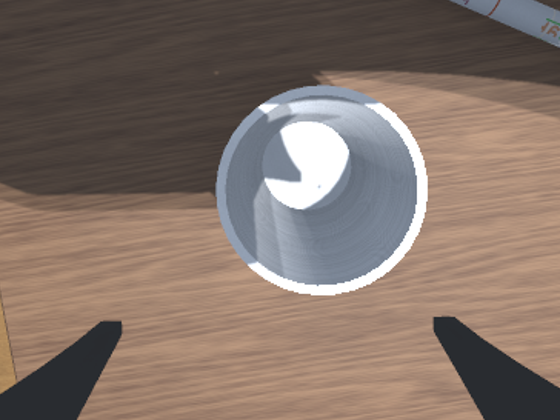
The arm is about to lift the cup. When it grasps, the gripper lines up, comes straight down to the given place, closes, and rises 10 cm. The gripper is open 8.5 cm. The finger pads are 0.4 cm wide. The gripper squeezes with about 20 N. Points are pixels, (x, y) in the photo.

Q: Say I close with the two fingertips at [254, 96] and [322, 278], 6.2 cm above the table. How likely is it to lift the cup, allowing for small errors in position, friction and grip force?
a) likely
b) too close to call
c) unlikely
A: a
